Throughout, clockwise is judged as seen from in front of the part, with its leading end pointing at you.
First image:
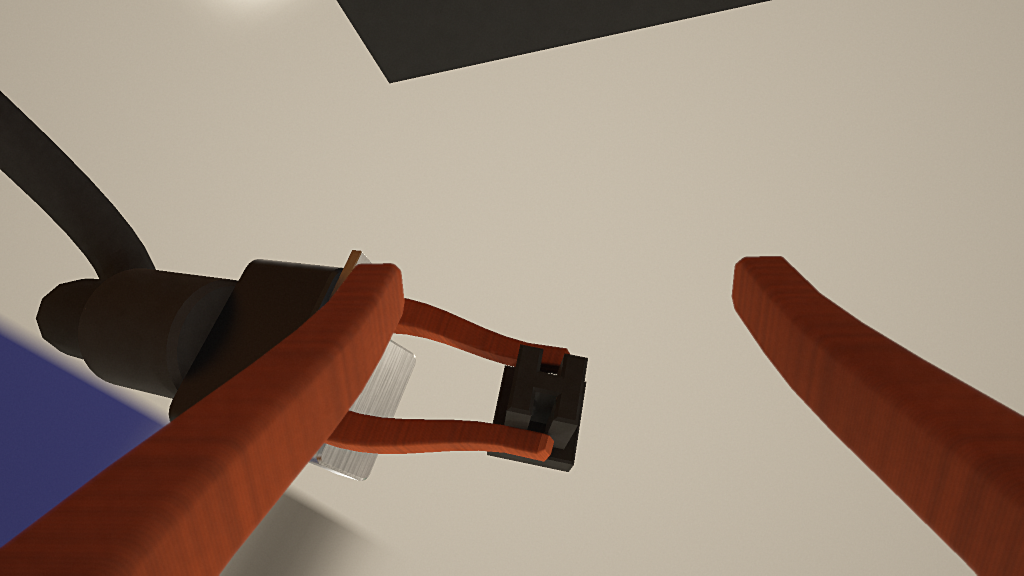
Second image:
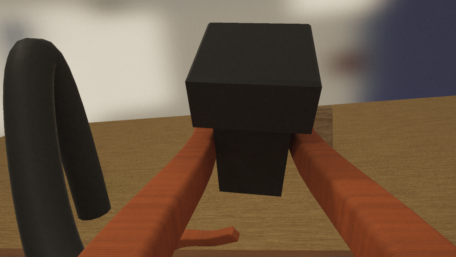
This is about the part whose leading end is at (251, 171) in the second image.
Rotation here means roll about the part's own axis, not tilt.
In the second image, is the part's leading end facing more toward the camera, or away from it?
Away
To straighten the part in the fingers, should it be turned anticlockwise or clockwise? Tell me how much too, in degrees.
Clockwise, 6°
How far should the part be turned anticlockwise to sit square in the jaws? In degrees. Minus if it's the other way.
-6
